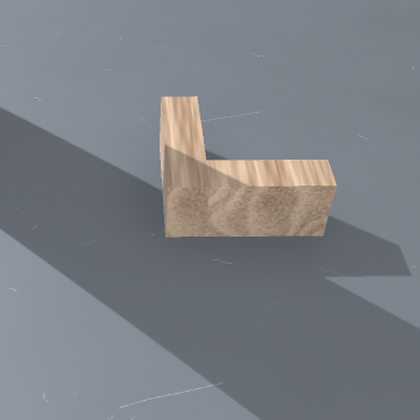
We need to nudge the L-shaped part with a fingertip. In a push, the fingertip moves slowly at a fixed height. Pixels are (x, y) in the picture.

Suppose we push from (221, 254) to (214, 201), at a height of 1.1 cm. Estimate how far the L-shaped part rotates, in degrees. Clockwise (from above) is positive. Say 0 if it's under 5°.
0
